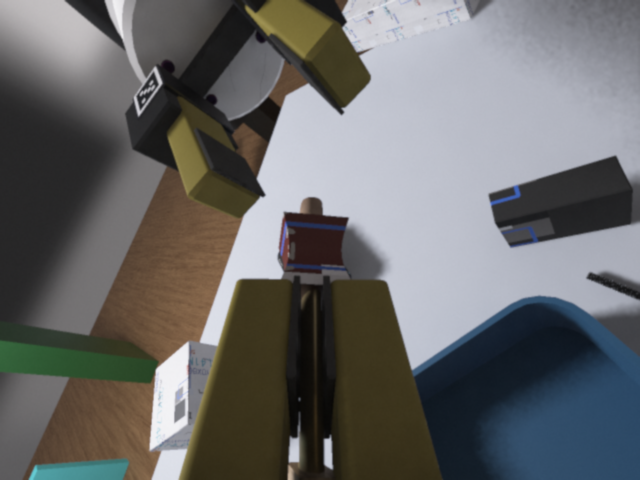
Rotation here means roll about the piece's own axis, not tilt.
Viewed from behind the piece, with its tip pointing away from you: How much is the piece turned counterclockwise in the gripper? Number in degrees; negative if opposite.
-9
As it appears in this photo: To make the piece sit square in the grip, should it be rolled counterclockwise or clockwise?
counterclockwise
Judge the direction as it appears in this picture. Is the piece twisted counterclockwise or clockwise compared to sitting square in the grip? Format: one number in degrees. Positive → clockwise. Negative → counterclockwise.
9
